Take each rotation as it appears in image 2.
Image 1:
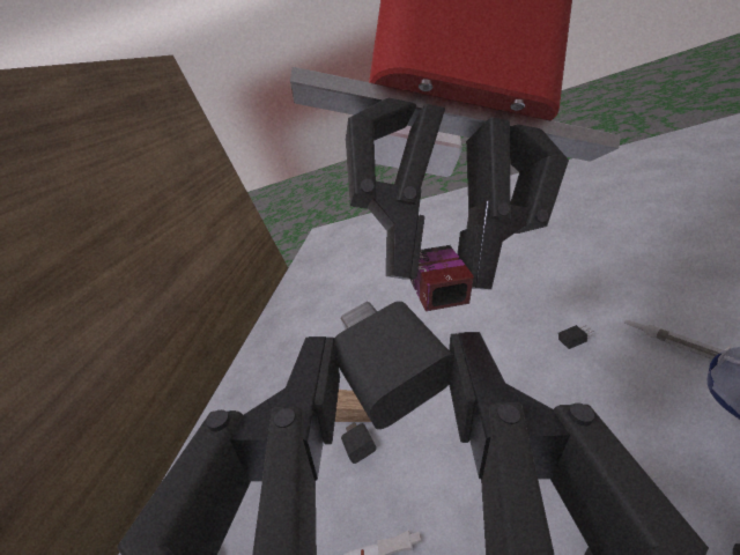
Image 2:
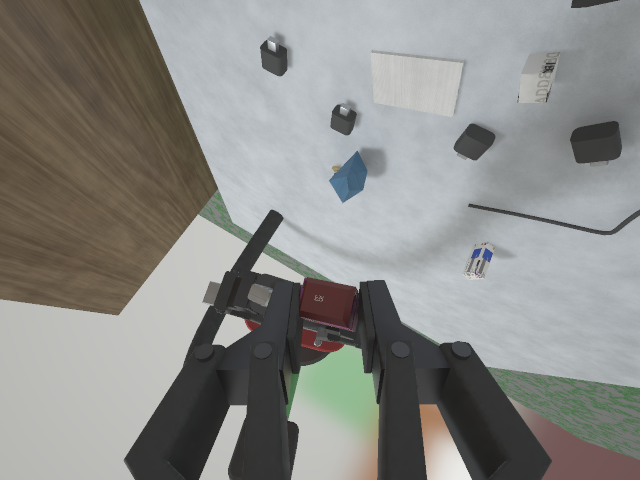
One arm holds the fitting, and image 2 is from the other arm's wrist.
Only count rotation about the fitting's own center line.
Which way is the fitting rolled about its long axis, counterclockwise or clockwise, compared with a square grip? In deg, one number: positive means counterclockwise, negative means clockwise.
-7
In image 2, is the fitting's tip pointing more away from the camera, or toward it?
toward
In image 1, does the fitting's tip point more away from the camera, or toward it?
away
